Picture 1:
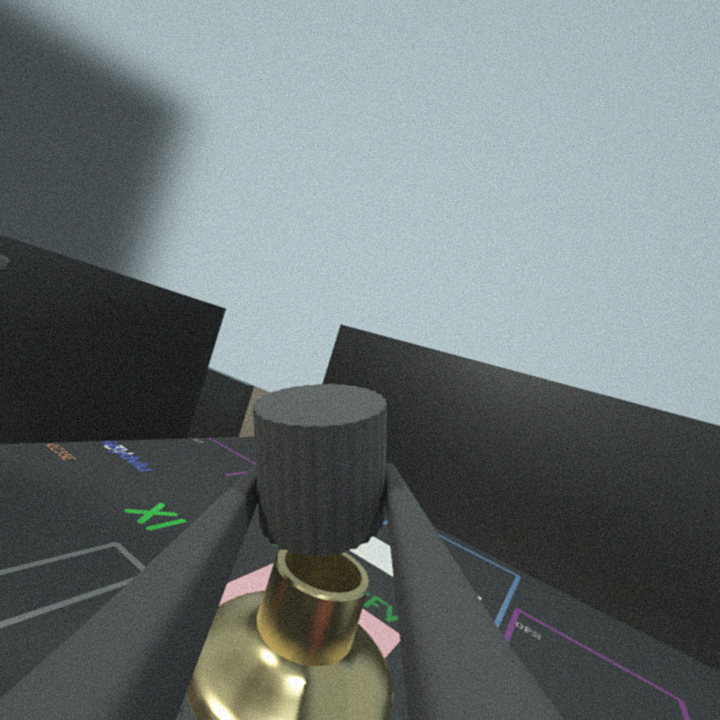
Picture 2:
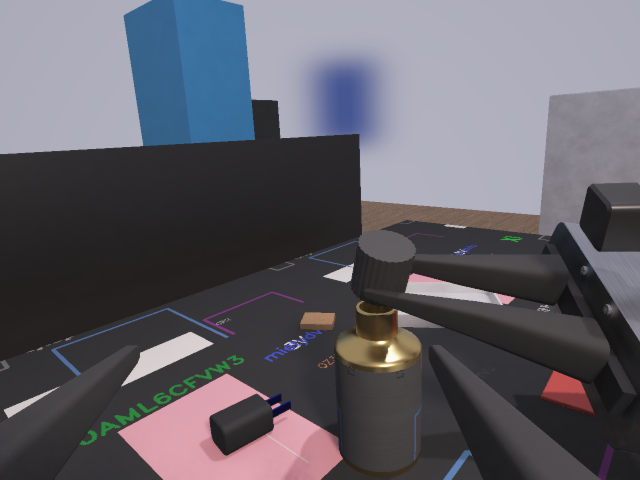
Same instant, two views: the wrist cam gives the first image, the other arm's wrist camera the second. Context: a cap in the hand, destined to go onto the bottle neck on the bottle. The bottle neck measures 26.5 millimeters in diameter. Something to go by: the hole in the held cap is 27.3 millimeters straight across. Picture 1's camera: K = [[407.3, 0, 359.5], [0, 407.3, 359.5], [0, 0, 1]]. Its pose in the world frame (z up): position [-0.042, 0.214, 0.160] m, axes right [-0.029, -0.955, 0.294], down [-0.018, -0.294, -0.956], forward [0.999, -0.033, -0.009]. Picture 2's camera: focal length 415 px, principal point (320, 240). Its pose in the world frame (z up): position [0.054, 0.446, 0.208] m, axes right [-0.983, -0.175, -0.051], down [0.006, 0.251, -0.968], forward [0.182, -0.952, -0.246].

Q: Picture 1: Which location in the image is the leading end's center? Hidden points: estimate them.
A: (323, 514)

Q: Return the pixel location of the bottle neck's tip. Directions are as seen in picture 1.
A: (323, 566)

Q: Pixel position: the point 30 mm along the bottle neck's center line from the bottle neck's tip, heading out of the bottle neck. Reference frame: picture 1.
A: (356, 460)

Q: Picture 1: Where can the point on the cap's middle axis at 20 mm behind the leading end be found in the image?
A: (321, 444)

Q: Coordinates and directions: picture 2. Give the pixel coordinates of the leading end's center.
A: (377, 287)

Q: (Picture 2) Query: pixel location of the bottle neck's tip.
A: (376, 306)

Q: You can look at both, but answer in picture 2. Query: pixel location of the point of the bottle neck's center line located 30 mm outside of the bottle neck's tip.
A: (375, 260)

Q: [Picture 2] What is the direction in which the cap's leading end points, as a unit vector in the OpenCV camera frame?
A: [-0.09, 0.83, 0.55]

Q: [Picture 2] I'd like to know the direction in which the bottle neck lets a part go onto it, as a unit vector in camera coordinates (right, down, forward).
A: [0.05, 0.97, 0.25]

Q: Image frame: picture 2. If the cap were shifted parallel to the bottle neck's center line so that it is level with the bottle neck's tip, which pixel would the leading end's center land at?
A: (377, 309)

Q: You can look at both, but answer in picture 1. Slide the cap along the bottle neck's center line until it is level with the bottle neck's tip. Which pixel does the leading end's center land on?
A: (307, 564)

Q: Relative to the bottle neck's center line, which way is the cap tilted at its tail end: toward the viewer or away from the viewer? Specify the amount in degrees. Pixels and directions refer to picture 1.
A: 13 degrees toward

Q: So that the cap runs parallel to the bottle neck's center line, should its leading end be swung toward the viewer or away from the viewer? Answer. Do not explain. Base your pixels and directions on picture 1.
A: toward

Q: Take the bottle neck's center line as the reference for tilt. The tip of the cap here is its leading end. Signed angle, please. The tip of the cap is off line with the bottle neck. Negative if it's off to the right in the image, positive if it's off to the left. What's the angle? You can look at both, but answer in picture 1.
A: -16°

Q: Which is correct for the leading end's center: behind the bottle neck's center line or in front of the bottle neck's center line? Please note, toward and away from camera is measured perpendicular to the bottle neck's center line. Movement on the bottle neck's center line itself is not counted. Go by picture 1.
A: in front

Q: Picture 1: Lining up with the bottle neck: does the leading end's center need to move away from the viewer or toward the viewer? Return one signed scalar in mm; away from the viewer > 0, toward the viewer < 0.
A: +1.3
